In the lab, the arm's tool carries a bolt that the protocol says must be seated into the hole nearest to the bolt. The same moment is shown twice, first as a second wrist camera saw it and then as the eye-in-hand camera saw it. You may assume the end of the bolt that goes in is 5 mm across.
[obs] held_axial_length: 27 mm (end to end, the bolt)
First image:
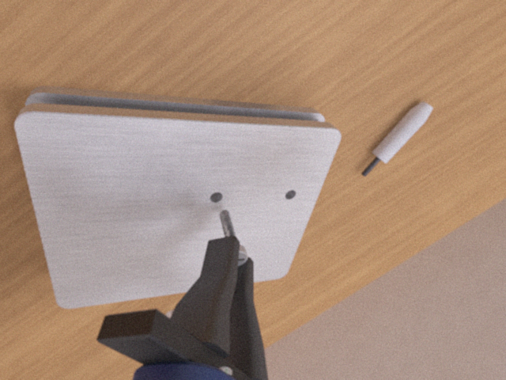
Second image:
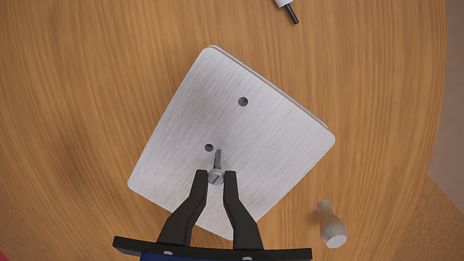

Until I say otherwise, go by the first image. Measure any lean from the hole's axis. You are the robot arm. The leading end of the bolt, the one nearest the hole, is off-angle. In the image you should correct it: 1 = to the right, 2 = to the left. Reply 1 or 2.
2

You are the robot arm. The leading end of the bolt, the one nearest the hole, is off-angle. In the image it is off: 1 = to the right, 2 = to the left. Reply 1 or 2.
1

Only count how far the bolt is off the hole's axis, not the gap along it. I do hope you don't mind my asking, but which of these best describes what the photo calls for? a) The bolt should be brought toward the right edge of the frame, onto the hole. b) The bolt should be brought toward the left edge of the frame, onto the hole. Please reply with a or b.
b

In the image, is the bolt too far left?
No

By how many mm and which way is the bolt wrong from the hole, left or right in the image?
1 mm right

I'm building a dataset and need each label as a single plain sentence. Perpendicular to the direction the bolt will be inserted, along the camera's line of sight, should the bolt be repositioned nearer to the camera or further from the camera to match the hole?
It should be repositioned nearer to the camera.

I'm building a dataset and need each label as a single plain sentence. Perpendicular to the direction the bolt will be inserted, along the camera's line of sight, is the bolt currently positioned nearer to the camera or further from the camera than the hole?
It is positioned further from the camera.
